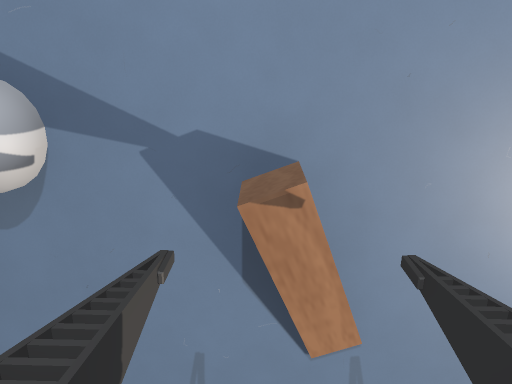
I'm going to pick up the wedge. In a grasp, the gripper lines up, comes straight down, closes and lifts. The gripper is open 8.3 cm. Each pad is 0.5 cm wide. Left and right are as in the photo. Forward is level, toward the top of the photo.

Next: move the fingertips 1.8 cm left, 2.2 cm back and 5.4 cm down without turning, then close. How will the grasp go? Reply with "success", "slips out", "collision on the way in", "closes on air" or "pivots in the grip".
collision on the way in

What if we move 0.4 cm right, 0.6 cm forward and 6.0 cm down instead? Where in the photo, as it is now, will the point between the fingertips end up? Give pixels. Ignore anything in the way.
[288, 193]

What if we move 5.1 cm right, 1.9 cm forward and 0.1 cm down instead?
[433, 208]

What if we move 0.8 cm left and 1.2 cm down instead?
[264, 243]
